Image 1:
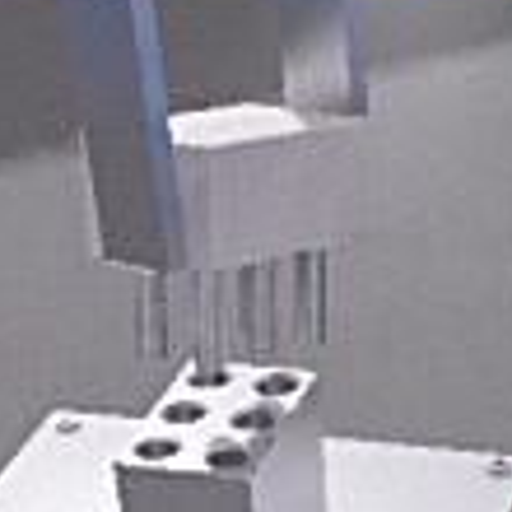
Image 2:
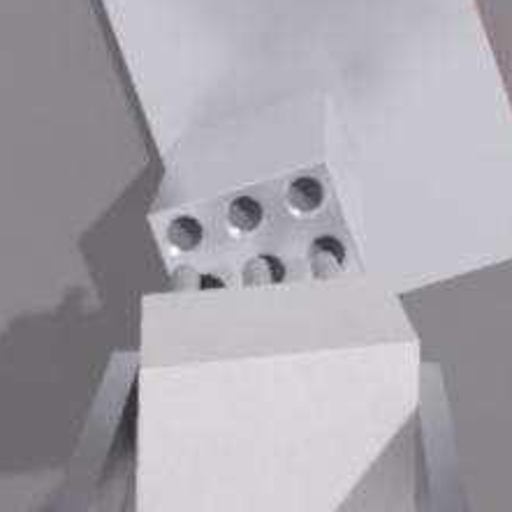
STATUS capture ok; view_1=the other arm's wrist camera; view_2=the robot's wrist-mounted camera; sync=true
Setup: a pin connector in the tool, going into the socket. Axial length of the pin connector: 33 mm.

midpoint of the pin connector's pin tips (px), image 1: (232,348)
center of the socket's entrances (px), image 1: (218,415)
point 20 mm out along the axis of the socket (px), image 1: (206,296)
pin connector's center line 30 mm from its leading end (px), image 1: (229,142)
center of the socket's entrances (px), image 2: (255,245)
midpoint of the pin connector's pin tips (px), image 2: (254,306)
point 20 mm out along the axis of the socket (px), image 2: (242,320)
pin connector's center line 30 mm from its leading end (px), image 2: (279,438)
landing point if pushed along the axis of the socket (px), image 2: (261,263)
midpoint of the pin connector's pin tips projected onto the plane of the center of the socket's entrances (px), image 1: (238,417)
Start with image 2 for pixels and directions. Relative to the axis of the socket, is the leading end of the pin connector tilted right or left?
left
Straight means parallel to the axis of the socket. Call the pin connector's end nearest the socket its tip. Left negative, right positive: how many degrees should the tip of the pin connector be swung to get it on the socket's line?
12°
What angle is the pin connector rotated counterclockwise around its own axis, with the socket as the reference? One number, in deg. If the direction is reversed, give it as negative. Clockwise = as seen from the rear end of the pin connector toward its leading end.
-21
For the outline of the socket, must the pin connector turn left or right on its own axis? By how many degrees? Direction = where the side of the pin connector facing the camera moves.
left, 21°
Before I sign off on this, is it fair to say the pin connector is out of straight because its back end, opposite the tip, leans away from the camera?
No
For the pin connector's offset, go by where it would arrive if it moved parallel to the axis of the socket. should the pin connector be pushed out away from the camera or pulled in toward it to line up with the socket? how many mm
pulled in toward the camera, 3.2 mm
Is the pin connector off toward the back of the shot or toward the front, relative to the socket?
Toward the back
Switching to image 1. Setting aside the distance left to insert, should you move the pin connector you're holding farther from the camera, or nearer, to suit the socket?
Farther
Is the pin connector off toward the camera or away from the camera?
toward the camera
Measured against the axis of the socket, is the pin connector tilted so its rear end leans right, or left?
right
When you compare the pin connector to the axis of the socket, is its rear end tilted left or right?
right
